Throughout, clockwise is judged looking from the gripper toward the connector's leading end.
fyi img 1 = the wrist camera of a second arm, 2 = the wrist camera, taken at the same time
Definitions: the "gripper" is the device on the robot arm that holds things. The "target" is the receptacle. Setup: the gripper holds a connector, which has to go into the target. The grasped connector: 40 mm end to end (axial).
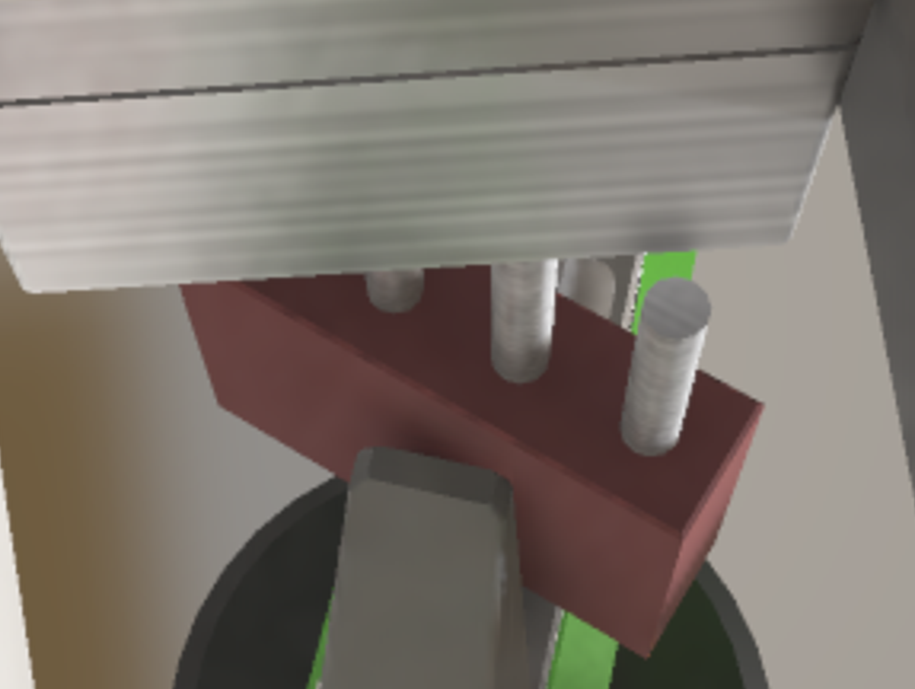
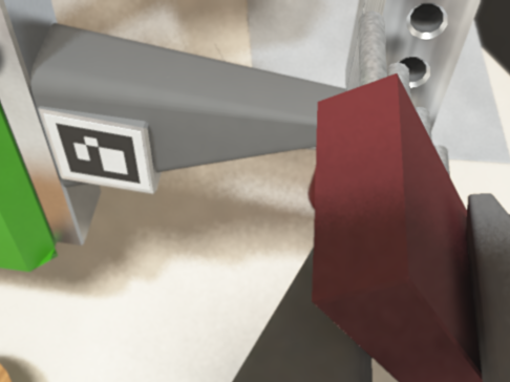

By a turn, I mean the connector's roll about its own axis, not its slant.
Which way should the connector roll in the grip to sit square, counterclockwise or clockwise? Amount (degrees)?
clockwise, 19°
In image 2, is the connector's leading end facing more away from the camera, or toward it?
away
